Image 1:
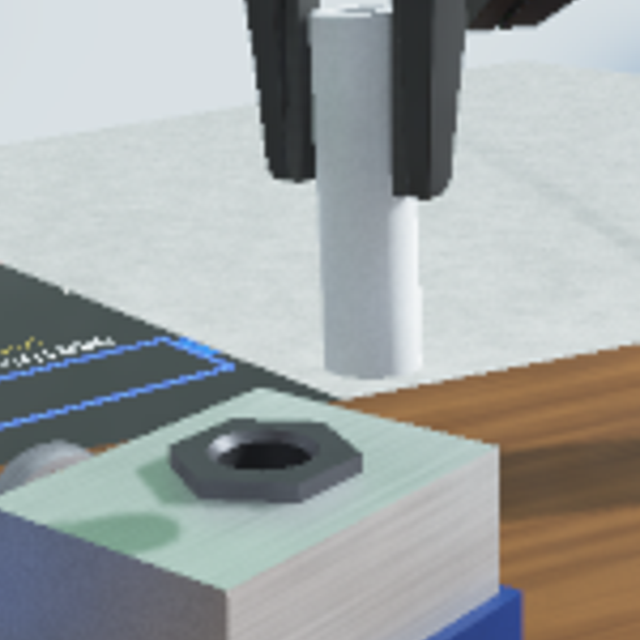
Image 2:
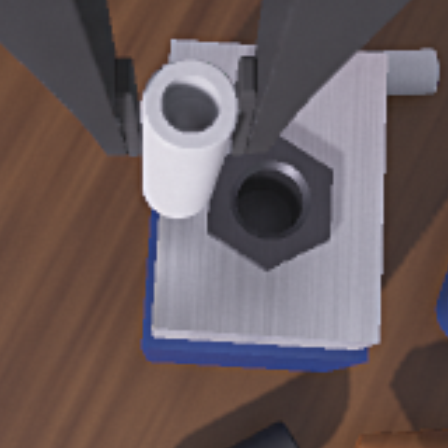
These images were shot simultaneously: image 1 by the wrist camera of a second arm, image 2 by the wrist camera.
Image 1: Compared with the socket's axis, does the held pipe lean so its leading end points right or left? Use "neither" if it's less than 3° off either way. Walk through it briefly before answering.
Leading end at [372, 364]
30 mm back along its center line: [364, 143]
If it were straight, that would be at [368, 144]
The difference has a component of 3.2 px left
At about 7.76 px/mm, that's 3.2 / 7.76 = 0.4 mm
Its back end leans asin(0.4 / 30) = 1° that way, so its leading end points right
=> neither

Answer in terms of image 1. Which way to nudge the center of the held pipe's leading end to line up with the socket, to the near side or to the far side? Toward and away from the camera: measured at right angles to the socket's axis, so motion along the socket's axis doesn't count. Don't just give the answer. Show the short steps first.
Image 1: leading end at [372, 364], socket at [263, 449]
Image 2: leading end at [178, 183], socket at [270, 200]
Let g be the gap along the axis, d the offset away from image 1's camera, and s the offset to the right in image 1
s ≈ 15.3 mm
In image 1 it looks 10.8 mm out along the axis: 0.93 g + 0.36 d - 0.01 s = 10.8
In image 2 it looks -16.5 mm across the axis (right is positive): 0.87 d - 0.48 s = -16.5
Solving: g = 15.9 mm, d = -10.5 mm
=> far side

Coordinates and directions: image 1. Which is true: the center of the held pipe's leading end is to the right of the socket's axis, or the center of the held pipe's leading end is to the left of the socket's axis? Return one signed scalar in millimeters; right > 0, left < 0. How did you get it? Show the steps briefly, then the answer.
Leading end at [372, 364], socket at [263, 449]
Gap along the axis ≈ 15.7 mm
Pushed straight in, it lands at [375, 475]
Its miss has a component of 110.8 px right
Scale that way ≈ 7.23 px/mm
Offset = 110.8 / 7.23 = 15.3 mm
=> +15.3
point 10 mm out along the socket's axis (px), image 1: [260, 382]
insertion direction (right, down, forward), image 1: [0.05, 0.97, 0.23]
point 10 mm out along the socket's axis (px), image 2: [276, 188]
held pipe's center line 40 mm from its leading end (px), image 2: [188, 120]
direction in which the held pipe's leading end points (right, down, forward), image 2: [-0.05, 0.15, 0.99]
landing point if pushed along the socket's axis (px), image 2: [177, 201]

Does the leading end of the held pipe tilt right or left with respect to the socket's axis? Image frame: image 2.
left
